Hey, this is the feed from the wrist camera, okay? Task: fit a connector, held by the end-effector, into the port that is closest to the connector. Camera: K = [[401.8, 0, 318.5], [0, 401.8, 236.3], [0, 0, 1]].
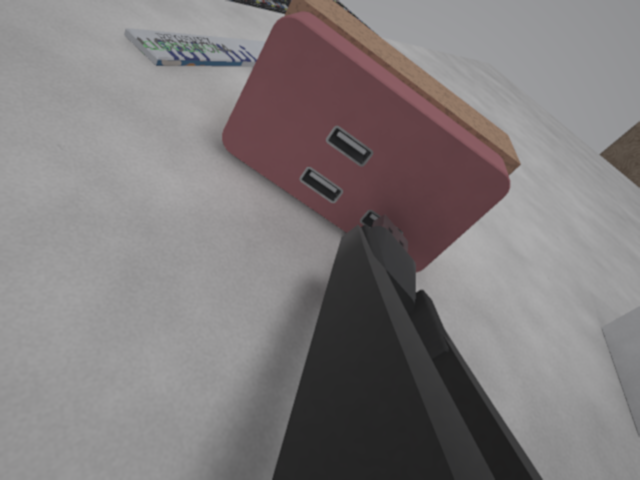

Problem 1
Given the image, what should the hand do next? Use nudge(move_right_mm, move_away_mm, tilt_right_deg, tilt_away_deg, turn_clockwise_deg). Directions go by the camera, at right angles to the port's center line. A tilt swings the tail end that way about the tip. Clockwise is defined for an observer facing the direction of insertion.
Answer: nudge(-3.2, 1.2, -2, 2, -16)
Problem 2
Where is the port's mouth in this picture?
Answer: (381, 226)
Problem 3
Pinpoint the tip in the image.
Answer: (390, 231)
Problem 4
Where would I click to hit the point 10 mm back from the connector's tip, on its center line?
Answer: (388, 248)
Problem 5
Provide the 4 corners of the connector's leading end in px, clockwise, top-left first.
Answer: (373, 220), (384, 213), (408, 241), (396, 248)
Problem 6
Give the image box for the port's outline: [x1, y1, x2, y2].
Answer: [361, 210, 401, 242]
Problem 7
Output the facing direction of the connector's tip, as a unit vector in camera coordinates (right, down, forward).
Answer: [0.21, -0.50, 0.84]
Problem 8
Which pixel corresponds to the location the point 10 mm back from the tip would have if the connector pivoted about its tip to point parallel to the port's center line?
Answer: (387, 249)
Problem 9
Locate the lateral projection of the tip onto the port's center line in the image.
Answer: (380, 232)
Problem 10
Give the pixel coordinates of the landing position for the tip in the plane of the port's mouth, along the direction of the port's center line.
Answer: (391, 225)
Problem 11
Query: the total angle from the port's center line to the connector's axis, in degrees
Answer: 3
